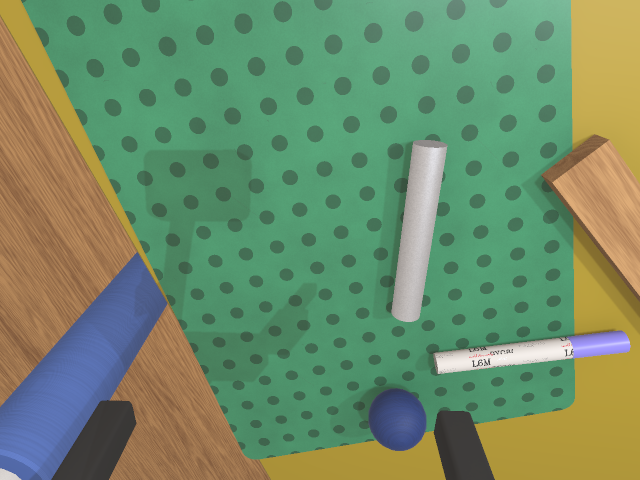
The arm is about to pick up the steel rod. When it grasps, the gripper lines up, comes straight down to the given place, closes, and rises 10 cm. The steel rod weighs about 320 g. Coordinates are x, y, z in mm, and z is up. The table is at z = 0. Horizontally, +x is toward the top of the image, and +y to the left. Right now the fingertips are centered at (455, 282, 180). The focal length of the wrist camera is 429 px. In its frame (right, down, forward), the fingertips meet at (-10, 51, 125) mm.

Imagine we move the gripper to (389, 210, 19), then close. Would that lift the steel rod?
No
